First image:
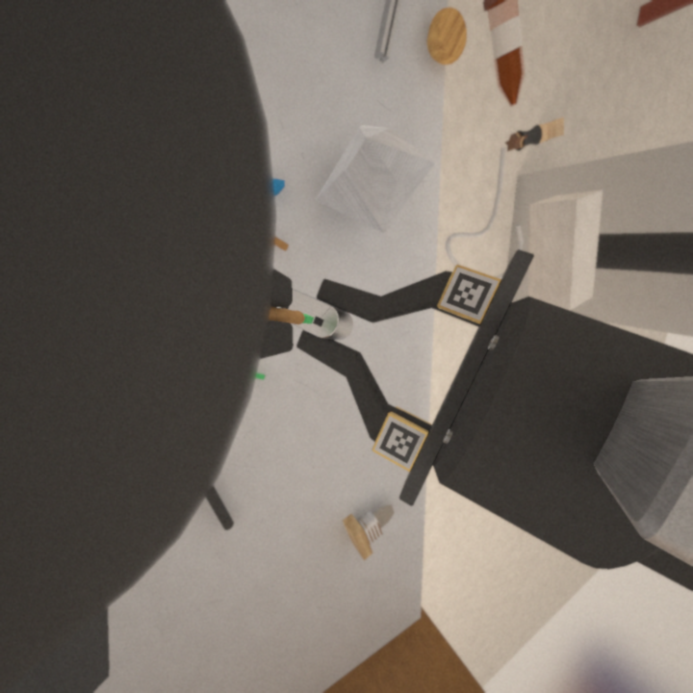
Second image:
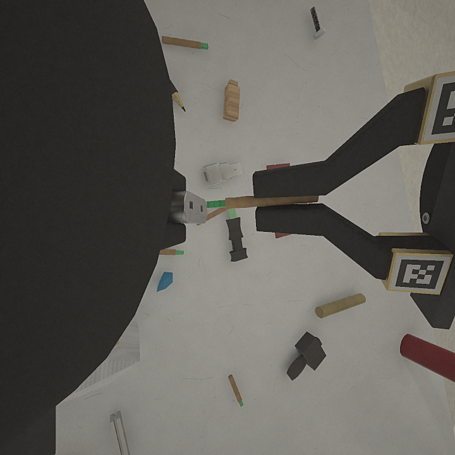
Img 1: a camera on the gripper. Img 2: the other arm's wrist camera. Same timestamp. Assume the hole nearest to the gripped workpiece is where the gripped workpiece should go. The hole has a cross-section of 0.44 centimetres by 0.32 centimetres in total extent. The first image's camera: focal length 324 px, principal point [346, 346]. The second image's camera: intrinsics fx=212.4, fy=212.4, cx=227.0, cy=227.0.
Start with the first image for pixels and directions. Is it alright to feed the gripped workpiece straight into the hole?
No. Tilt the gripped workpiece's rear end 4° up in the image, pivoting on its tip. Then slide it straight in.

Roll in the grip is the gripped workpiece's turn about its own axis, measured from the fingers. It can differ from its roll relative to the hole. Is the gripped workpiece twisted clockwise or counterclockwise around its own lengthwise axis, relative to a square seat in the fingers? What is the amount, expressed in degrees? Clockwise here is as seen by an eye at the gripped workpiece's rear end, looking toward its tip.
Can't tell exactly from this view: probably between 26° clockwise and 2° counterclockwise. I'd look again from closer, or from another side.
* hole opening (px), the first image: [318, 321]
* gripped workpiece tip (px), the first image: [309, 318]
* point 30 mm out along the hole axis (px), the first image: [274, 310]
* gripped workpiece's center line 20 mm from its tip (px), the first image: [279, 315]
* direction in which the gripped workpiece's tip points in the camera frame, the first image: [0.39, -0.02, 0.92]
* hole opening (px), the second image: [191, 205]
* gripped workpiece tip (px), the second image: [207, 205]
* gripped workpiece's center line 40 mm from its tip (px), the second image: [301, 197]
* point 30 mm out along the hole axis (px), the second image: [258, 204]
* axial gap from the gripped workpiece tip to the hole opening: 8 mm
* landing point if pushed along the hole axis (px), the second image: [191, 205]
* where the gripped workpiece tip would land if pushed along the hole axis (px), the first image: [318, 321]
